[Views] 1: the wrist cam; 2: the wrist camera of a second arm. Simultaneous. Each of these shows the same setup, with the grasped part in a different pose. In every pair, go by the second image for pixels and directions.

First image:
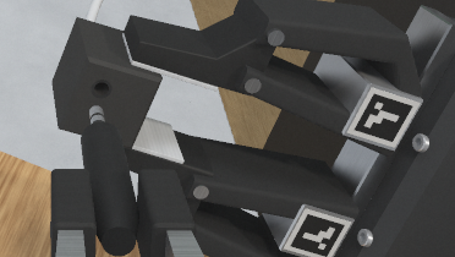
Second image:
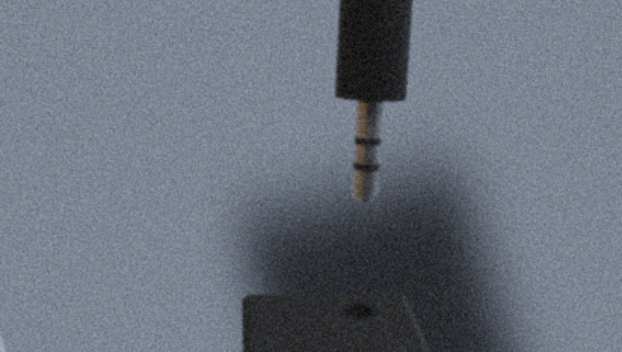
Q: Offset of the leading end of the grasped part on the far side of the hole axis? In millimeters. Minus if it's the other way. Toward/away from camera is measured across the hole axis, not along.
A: 4
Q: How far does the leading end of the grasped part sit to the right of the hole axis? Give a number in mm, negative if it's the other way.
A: 0
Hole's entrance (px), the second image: [358, 311]

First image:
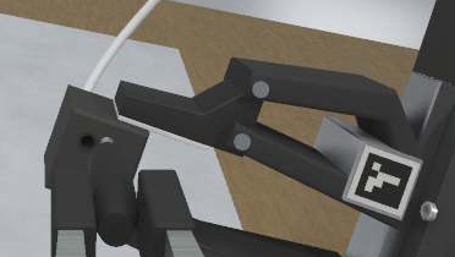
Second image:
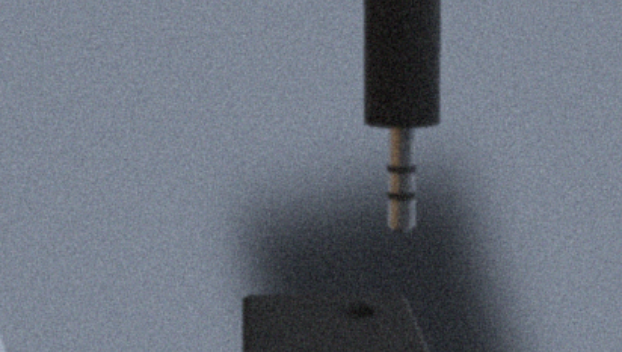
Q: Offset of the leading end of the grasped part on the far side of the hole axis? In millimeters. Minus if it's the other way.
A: -2
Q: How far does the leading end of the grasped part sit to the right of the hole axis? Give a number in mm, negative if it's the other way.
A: 5
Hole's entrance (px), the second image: [358, 311]

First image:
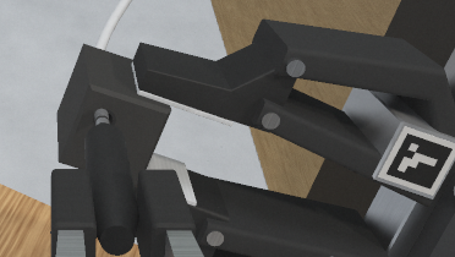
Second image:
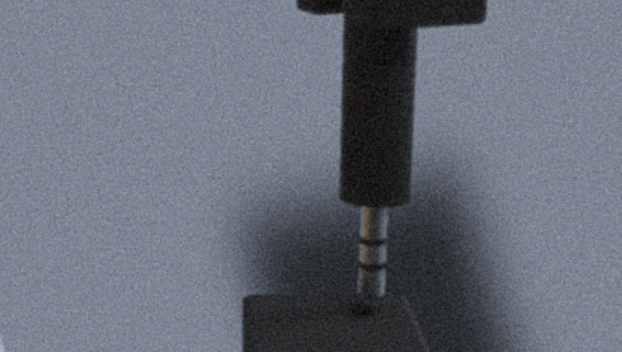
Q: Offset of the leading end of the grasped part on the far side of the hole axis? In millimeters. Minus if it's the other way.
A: 2
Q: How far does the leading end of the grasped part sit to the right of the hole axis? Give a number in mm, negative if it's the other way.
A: 2
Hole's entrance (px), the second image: [358, 311]

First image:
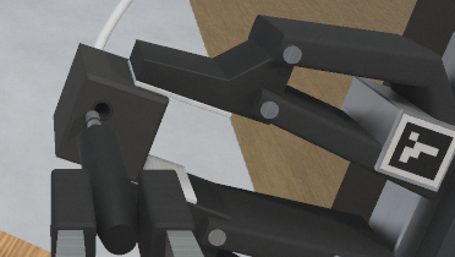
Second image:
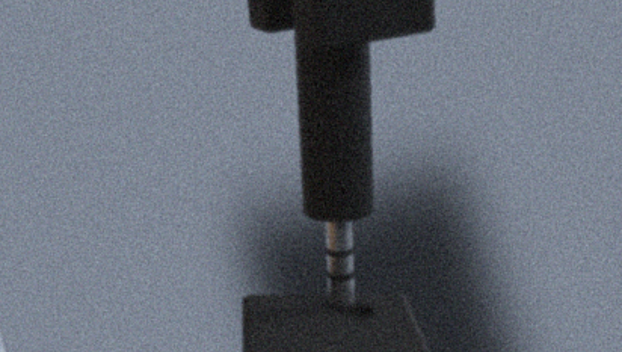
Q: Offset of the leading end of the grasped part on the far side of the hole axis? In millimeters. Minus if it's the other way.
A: 2
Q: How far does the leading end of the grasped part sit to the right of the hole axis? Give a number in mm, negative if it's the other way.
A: -2
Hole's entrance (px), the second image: [358, 311]

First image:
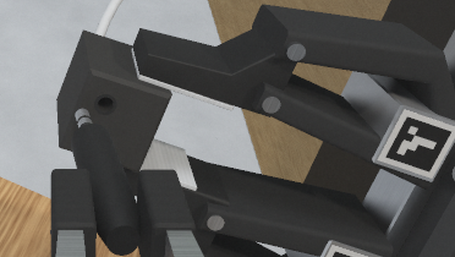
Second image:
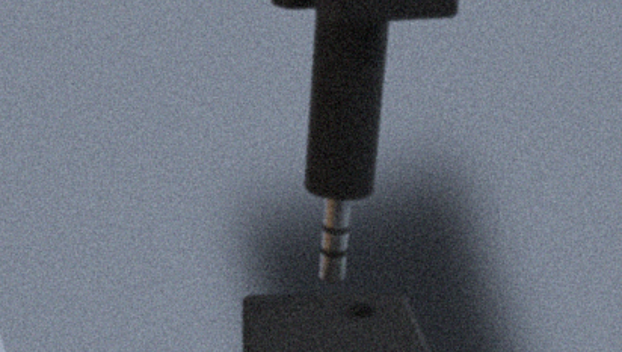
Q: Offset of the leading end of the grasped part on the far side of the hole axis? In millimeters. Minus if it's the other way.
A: 5
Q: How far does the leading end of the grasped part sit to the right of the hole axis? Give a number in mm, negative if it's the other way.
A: -4
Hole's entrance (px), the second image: [358, 311]
